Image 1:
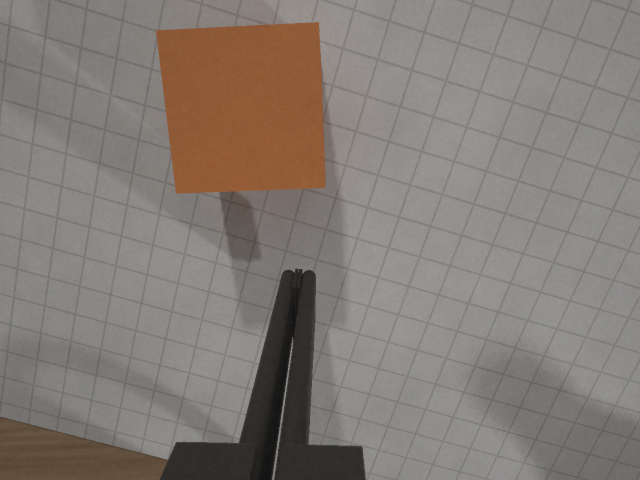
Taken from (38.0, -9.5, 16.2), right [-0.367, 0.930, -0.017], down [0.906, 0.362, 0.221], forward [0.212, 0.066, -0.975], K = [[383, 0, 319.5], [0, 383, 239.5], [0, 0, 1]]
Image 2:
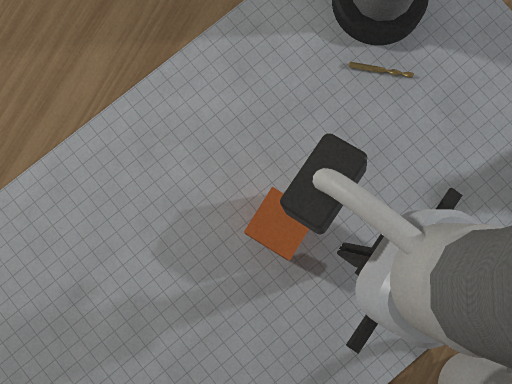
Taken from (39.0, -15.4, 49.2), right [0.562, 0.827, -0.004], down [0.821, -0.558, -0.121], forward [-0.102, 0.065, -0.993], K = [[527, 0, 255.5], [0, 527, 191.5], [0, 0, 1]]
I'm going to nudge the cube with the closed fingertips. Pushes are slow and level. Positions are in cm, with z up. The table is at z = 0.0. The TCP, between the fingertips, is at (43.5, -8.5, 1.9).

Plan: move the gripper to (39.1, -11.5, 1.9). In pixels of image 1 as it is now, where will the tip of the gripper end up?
(266, 160)

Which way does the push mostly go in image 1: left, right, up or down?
up

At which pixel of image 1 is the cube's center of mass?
(257, 119)

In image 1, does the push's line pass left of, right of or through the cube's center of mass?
Through it

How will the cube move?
It slides along with almost no turn.
